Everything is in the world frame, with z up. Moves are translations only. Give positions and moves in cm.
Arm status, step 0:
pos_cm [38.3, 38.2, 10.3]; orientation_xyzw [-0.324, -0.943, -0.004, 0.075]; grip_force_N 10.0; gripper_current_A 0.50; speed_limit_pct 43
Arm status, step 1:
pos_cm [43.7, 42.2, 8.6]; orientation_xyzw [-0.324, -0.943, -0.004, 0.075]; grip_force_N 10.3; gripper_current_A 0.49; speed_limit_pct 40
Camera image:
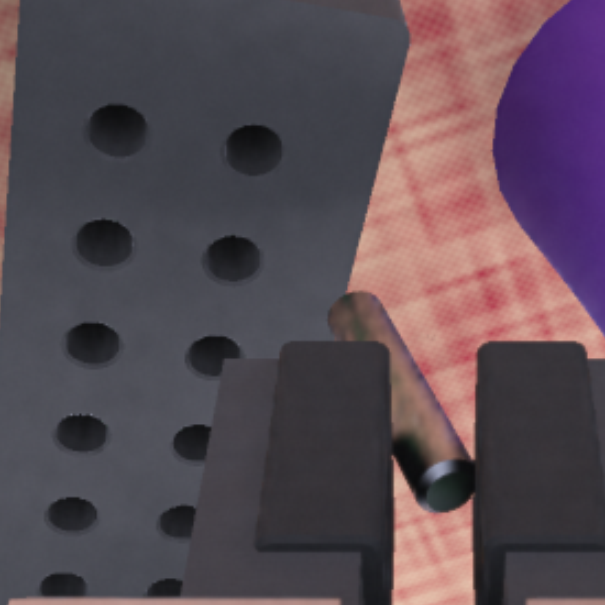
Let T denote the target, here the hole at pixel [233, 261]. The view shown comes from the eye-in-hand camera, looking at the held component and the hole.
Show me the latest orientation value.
[-0.324, -0.943, -0.004, 0.075]
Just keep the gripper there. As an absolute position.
[43.7, 42.2, 8.6]
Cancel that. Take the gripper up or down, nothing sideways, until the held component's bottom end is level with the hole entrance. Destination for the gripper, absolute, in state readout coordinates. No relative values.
[43.7, 42.2, 6.9]
